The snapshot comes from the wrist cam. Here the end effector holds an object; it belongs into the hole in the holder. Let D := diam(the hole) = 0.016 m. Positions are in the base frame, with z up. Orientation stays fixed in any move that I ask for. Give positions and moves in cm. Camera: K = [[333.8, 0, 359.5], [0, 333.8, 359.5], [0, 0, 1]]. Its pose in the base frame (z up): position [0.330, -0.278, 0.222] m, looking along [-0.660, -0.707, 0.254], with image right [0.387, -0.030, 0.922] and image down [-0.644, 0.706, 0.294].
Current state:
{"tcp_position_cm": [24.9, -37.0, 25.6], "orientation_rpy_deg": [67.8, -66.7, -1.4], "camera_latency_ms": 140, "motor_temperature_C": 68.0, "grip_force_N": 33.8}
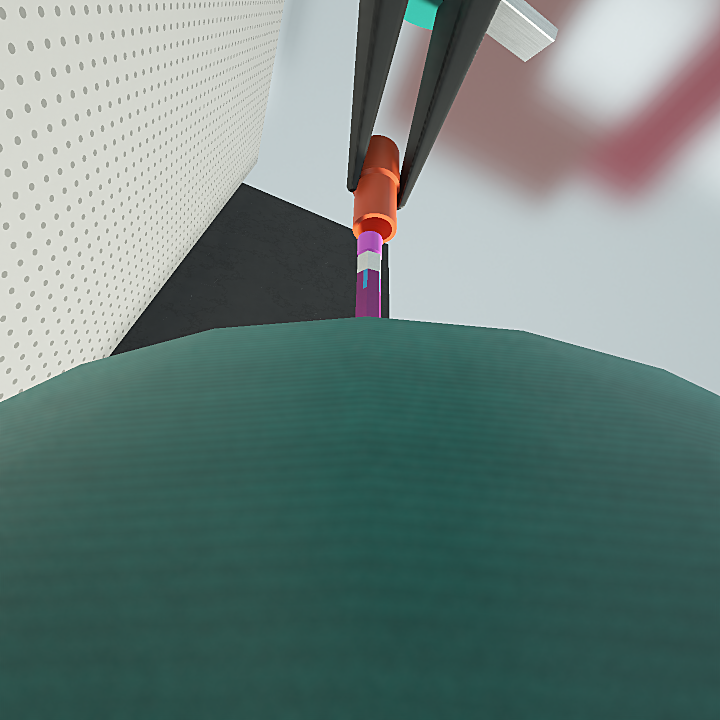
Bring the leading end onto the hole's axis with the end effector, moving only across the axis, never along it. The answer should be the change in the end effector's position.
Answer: [-0.1, -0.1, 0.3]
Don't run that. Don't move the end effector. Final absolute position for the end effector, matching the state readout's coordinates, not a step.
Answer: [24.9, -37.0, 25.6]
